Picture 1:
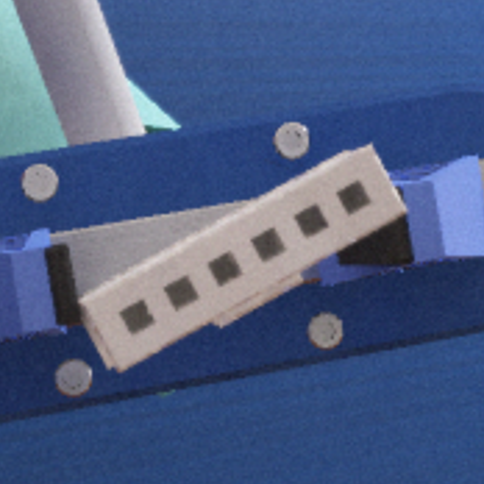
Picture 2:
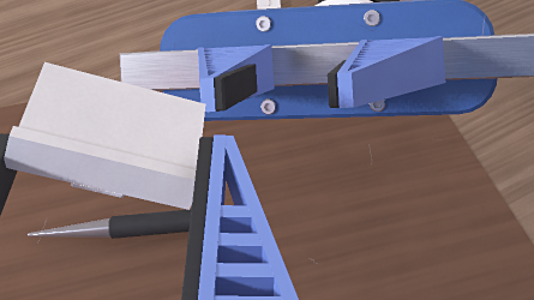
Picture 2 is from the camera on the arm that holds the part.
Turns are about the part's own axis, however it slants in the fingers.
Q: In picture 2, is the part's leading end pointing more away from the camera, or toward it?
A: away
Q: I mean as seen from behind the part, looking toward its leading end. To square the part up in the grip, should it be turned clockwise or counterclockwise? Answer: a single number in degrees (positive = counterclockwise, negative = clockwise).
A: 19
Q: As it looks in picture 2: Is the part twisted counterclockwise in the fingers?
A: no
